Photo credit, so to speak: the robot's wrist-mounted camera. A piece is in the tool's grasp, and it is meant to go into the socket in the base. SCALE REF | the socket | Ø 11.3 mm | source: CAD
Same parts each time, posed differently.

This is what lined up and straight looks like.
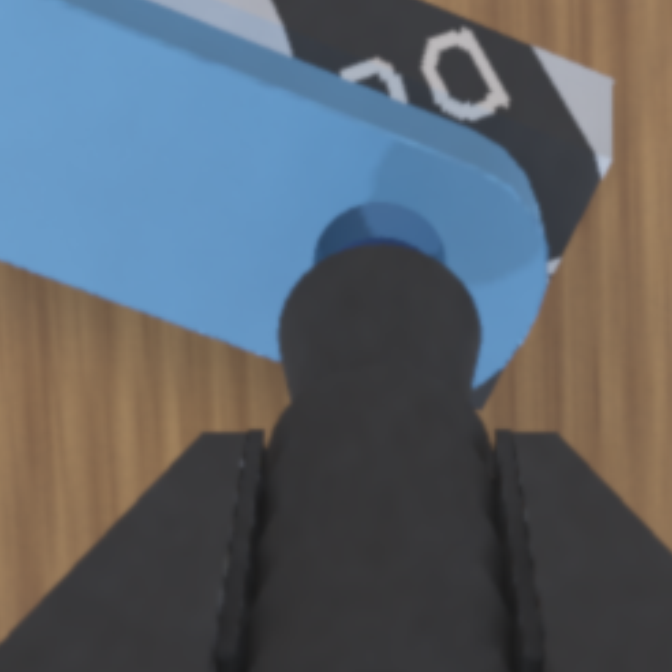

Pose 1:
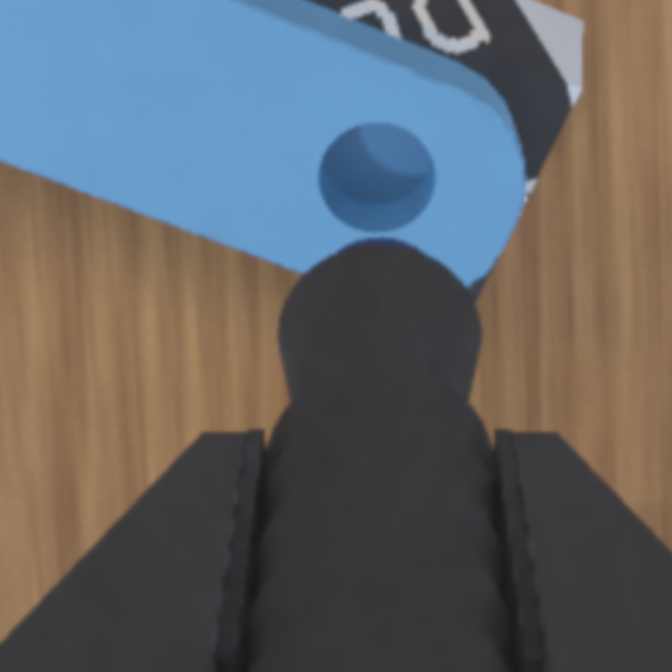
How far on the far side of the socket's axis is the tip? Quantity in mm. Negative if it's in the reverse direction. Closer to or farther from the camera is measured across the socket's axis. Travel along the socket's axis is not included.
0
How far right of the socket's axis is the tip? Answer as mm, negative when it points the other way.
0
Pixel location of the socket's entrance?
[376, 178]
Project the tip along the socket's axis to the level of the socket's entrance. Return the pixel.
[376, 180]
